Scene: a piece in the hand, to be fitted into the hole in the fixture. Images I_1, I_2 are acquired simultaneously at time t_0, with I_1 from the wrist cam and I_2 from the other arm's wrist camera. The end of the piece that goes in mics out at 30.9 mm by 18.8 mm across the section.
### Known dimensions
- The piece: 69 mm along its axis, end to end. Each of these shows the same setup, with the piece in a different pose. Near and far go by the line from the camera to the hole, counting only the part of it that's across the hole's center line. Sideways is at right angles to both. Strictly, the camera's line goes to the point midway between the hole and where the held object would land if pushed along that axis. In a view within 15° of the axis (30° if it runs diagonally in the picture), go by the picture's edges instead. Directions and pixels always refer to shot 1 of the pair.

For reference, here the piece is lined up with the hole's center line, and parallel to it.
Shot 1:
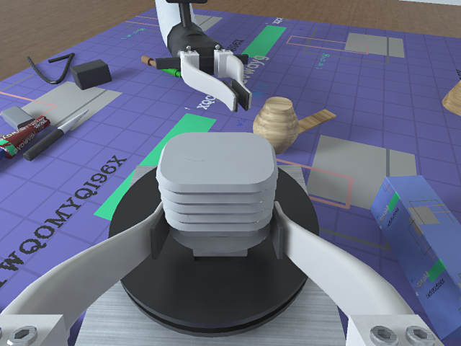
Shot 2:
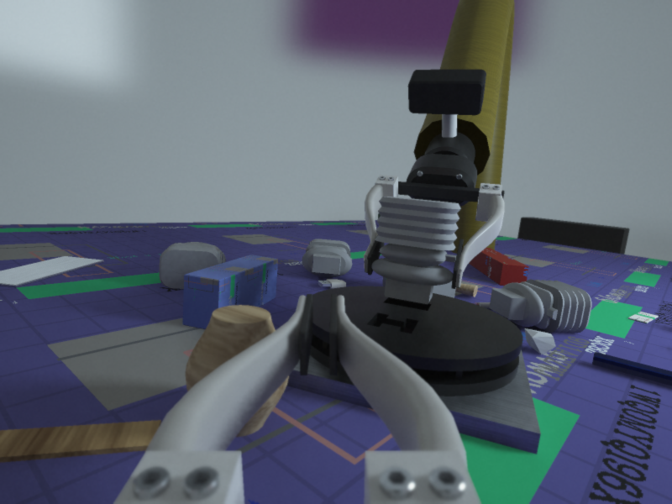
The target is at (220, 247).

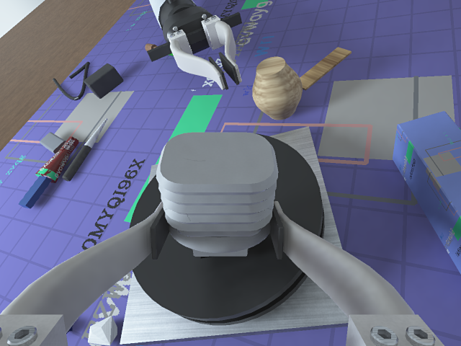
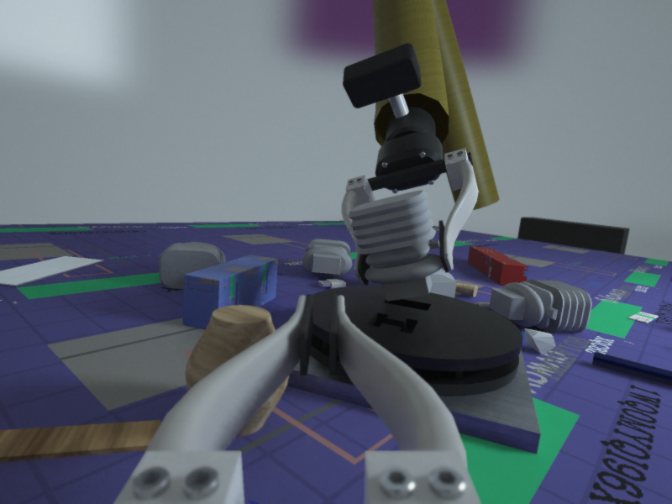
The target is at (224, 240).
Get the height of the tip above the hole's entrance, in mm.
6.2 mm

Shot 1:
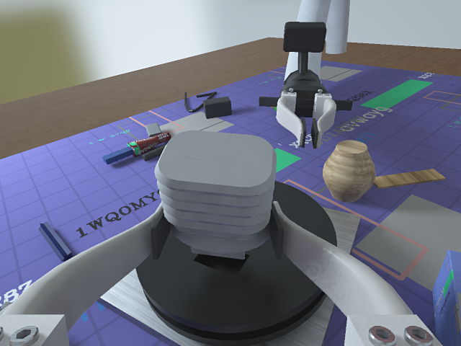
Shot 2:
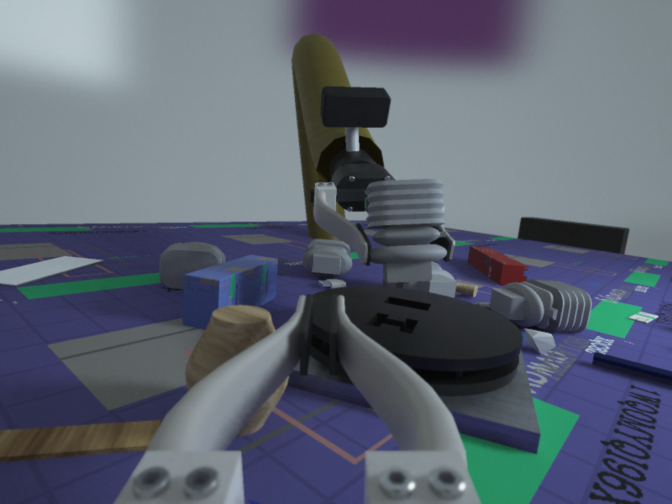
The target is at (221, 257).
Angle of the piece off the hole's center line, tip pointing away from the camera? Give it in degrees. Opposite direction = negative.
11.8
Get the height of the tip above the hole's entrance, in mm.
15.6 mm

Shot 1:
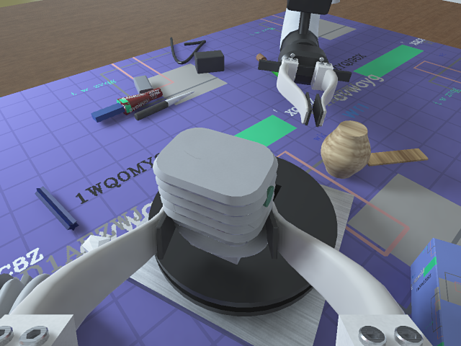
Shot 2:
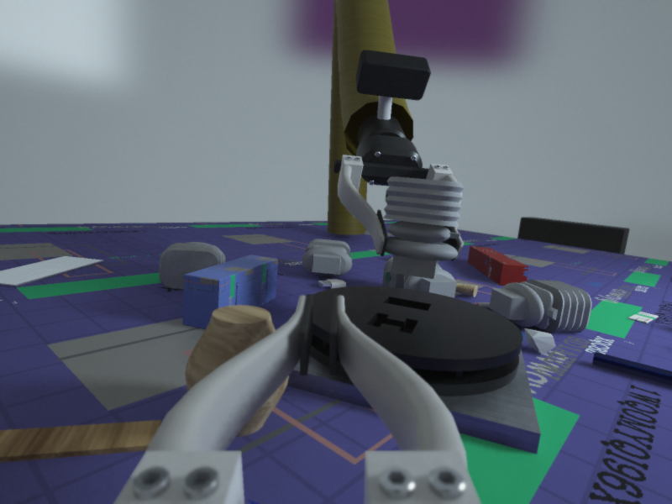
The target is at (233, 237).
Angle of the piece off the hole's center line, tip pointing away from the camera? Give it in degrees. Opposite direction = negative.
1.0
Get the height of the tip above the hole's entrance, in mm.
18.2 mm

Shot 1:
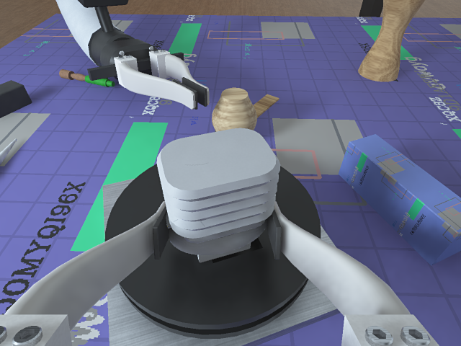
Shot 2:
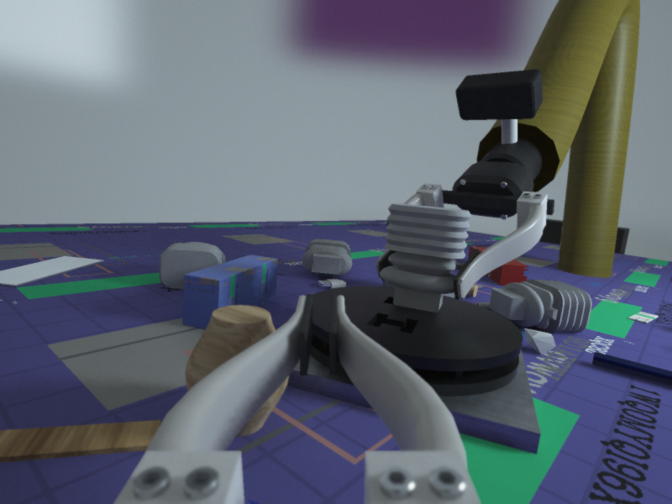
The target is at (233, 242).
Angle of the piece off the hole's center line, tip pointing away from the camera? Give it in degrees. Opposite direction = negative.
0.0
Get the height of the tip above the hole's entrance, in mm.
0.2 mm
